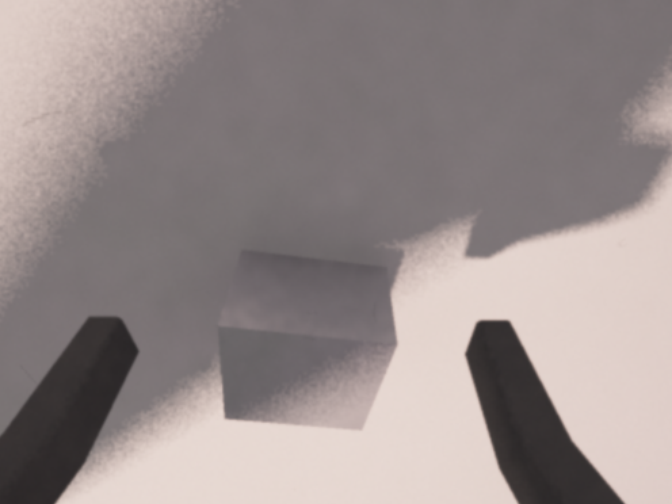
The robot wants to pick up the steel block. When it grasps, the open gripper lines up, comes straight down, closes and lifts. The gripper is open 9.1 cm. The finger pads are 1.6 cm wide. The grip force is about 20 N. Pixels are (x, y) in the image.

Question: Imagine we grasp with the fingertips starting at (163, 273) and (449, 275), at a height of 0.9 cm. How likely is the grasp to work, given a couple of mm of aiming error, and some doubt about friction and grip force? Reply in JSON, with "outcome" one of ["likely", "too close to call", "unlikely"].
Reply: {"outcome": "too close to call"}
